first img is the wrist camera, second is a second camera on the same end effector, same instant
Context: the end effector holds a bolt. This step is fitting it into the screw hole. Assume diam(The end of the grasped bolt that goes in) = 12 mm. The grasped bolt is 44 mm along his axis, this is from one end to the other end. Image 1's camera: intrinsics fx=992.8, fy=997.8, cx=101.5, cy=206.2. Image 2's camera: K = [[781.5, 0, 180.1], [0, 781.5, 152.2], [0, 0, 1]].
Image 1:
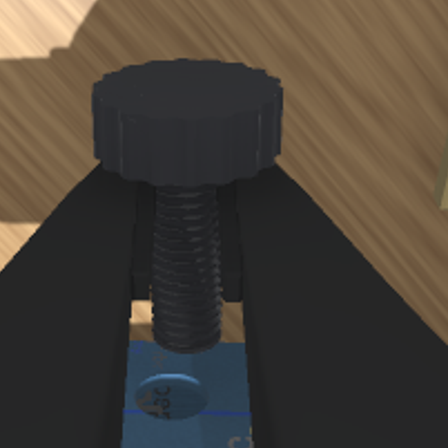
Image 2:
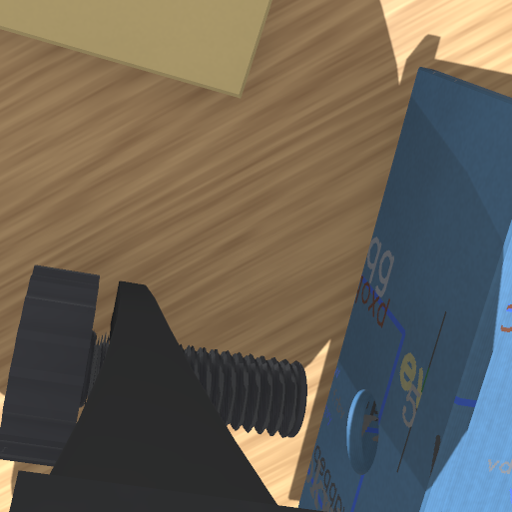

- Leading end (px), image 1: (186, 336)
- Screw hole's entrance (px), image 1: (171, 396)
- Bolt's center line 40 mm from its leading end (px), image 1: (186, 111)
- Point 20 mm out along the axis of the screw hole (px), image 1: (171, 297)
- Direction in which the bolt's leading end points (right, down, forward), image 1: [0.04, 0.90, 0.43]
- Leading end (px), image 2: (296, 399)
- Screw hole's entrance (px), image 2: (362, 431)
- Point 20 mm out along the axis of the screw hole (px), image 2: (239, 414)
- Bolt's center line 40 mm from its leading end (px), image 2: (44, 362)
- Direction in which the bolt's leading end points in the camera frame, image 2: [0.98, 0.18, 0.10]
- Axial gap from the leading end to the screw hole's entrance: 10.9 mm
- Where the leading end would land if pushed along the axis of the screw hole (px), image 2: (361, 408)
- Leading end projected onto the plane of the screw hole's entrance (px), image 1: (186, 388)
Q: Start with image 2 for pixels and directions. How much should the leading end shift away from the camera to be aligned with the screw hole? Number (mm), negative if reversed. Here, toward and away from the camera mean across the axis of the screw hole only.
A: -0.6
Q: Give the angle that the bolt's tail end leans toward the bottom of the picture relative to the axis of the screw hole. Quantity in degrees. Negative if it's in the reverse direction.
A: 0
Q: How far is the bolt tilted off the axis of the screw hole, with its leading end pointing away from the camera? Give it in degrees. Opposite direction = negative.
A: -1
